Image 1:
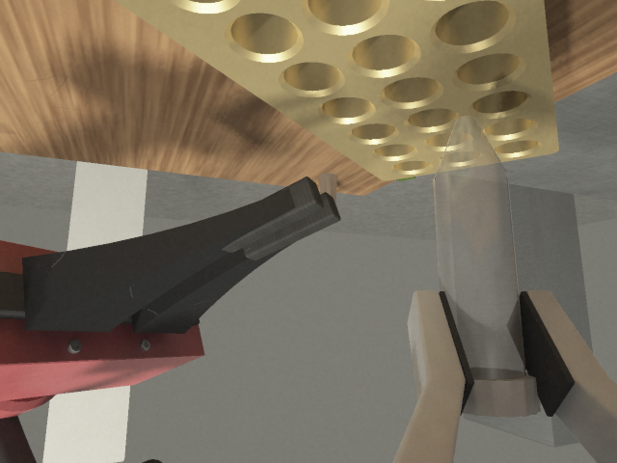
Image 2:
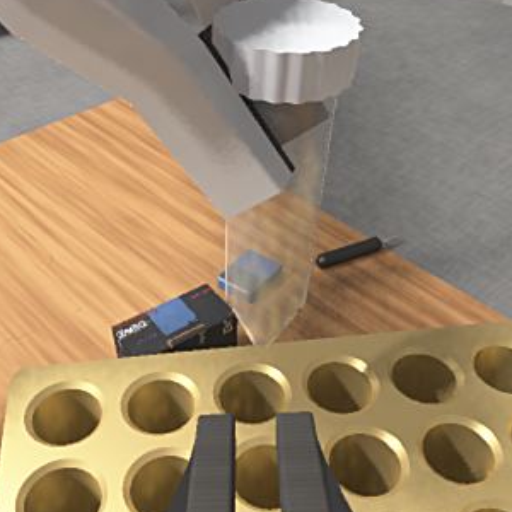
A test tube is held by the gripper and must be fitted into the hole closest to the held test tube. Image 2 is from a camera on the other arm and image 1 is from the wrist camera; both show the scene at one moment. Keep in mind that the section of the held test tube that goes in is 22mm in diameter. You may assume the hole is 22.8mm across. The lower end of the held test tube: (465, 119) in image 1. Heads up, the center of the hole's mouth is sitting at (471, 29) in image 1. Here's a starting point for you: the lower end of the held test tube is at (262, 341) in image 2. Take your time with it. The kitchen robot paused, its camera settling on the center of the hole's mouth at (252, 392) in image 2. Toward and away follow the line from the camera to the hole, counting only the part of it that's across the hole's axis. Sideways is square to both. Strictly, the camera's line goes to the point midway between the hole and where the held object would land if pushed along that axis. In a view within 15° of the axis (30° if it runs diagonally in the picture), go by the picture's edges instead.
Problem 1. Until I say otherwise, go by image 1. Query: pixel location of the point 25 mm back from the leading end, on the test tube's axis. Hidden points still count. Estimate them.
(470, 194)
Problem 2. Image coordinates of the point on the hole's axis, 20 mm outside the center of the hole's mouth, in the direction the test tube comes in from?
(475, 85)
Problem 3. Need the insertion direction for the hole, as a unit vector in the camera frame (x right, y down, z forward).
[0.00, -0.98, 0.19]
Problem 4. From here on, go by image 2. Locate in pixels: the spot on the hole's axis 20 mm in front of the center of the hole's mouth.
(254, 353)
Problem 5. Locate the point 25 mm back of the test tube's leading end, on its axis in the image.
(267, 277)
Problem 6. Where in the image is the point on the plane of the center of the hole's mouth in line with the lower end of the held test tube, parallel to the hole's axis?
(257, 402)
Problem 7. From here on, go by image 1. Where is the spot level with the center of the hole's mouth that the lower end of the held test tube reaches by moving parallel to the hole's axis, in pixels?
(459, 35)
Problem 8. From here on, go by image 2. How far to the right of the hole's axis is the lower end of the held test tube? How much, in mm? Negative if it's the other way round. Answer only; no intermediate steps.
1.9
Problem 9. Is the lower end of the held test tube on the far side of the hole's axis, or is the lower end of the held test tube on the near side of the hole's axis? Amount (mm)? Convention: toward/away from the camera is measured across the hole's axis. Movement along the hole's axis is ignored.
3.9 mm to the near side
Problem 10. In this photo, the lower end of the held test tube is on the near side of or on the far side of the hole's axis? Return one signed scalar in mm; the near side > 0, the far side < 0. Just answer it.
3.9
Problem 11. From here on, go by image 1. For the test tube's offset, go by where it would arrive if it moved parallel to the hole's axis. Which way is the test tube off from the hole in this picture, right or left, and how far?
Left, 4.0 mm
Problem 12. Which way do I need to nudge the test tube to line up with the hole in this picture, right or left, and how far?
Right, 4.0 mm
